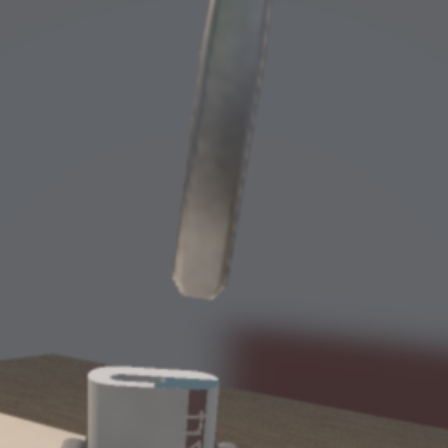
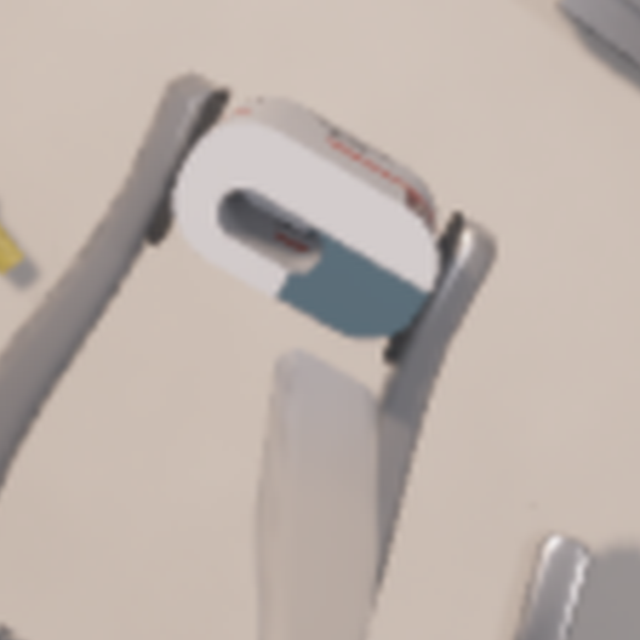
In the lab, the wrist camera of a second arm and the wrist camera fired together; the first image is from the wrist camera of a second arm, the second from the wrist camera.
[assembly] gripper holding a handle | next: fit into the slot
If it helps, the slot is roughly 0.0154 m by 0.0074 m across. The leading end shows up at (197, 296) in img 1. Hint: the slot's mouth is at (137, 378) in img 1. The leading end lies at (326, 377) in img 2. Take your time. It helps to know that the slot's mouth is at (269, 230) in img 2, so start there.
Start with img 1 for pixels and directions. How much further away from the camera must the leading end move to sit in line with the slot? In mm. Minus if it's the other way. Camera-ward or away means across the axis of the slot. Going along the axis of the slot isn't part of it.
9.0

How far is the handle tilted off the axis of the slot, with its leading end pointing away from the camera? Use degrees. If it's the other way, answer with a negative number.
4

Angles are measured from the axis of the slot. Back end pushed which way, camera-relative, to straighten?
Away from the camera.

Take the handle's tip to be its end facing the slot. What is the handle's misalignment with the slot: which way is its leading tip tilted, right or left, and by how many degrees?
Left, 5 degrees

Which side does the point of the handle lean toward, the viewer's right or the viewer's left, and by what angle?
The viewer's left, 5°
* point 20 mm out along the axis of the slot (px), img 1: (139, 306)
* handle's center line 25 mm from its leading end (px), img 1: (213, 188)
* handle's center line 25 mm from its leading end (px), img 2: (322, 448)
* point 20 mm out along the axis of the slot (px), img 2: (256, 253)
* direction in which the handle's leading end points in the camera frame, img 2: [-0.09, -0.46, 0.89]
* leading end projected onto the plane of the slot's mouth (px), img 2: (335, 338)
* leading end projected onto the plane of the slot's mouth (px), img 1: (191, 390)

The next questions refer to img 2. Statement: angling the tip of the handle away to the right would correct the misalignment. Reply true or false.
true
